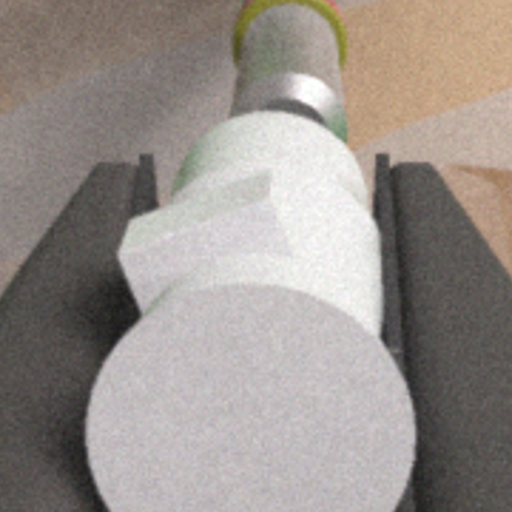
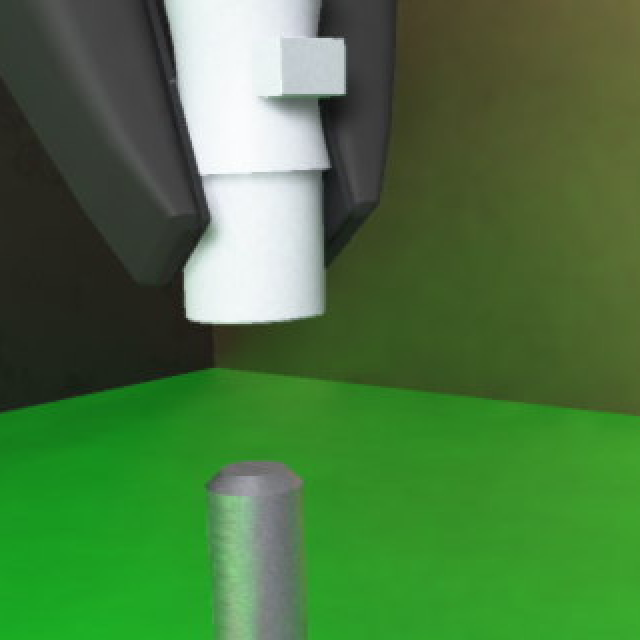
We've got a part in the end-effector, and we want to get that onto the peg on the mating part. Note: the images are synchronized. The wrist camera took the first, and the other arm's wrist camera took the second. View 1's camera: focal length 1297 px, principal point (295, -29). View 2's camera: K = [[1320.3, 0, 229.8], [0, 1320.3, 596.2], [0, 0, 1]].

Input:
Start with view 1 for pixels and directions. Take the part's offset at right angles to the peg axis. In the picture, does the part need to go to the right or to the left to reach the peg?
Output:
It needs to go to the right.
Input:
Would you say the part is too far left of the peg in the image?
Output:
Yes
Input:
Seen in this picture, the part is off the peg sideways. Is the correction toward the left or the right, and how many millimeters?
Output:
Toward the right, 1 mm
